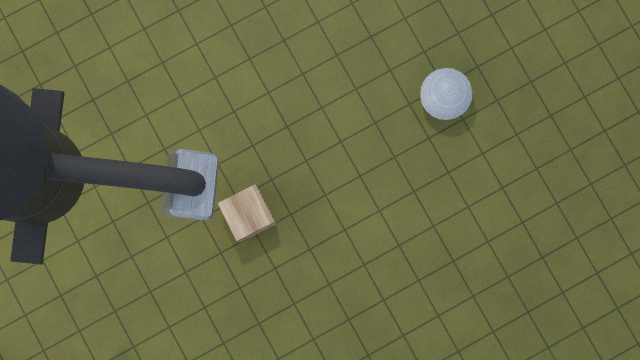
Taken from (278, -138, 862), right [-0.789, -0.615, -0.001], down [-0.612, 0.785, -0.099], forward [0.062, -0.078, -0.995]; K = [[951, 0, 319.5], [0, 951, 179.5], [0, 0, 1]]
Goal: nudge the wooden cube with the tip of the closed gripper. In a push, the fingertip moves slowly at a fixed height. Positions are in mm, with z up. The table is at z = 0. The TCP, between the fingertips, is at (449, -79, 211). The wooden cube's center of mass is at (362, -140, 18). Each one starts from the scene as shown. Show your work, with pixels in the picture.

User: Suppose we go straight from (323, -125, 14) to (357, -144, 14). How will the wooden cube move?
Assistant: Center of mass: (247, 213)
Path: (271, 254) to (254, 214)
Looking along the push, its line passes 5 mm right of the center of mass.
Pushing on the right turns it counterclockwise.
Answer: It slides, and turns counterclockwise by about 35° (seen from above).

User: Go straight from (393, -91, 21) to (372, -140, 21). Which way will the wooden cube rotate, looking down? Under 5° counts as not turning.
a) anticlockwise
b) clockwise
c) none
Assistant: Center of mass: (247, 213)
Path: (184, 235) to (238, 206)
Looking along the push, its line passes 10 mm left of the center of mass.
Pushing on the left turns it clockwise.
Answer: b

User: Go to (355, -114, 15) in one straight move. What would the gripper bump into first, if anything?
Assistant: Path of the gripper's tip: (72, 188) to (235, 241)
Height above the table: 211 mm to 15 mm
After 200 mm, a finger hits the wooden cube at (229, 226).
Answer: The wooden cube

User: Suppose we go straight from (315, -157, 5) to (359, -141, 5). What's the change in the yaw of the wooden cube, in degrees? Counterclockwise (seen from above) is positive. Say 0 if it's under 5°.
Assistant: Center of mass: (247, 213)
Path: (300, 231) to (252, 215)
The line of the push goes through the center of mass.
That leaves almost no lever to turn it.
Answer: 0
